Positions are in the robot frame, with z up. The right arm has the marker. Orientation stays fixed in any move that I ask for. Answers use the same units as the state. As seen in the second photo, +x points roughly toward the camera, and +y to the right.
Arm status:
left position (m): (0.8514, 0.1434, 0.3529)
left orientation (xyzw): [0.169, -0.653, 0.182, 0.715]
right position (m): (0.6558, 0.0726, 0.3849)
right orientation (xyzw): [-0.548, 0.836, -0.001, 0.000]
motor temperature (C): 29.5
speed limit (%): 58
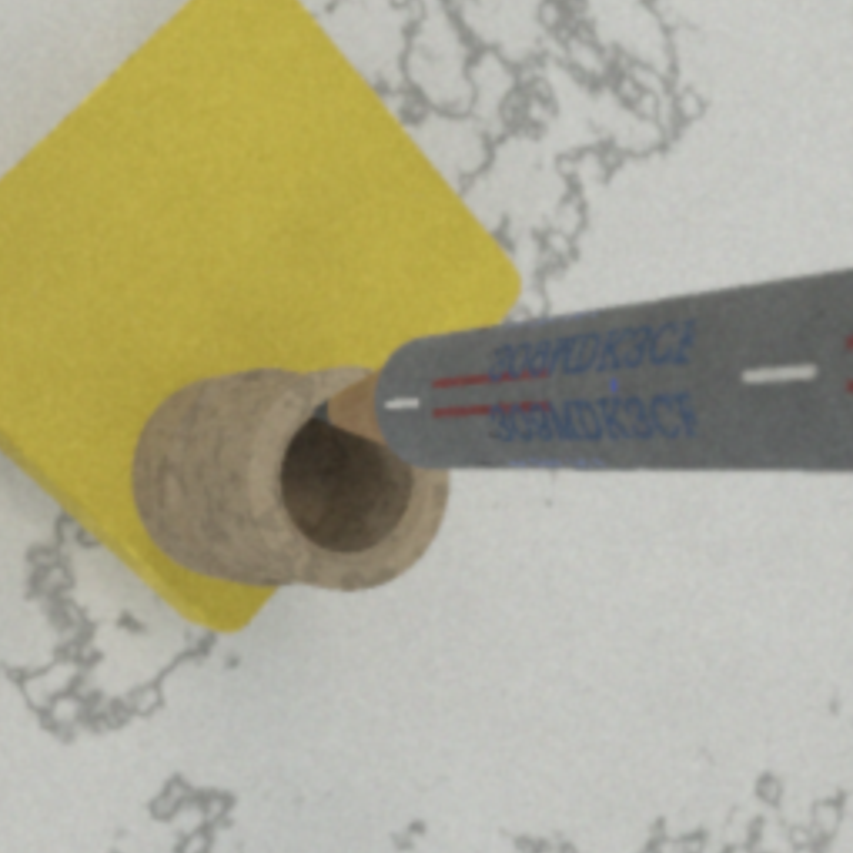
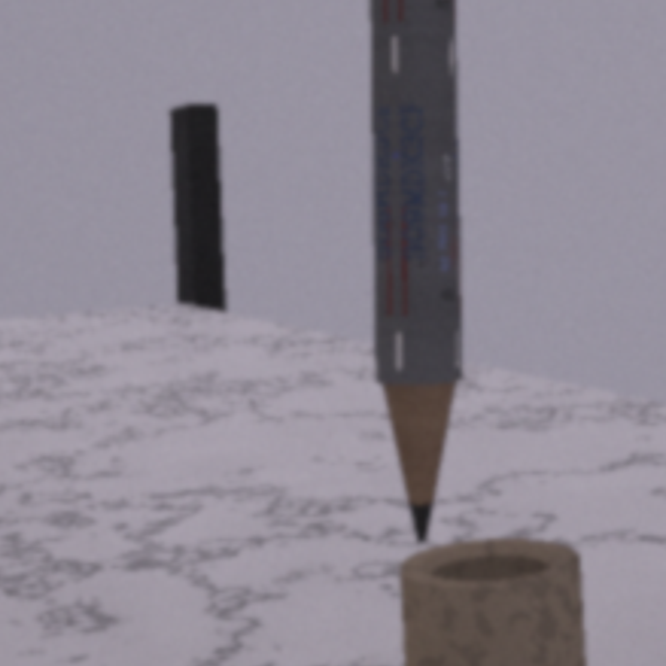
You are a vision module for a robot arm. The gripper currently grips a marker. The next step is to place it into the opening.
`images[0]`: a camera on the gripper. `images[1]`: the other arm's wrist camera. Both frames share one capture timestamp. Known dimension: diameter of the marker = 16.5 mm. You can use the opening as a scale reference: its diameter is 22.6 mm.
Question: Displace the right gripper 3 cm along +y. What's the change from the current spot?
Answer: (0.0000, 0.0300, 0.0000)
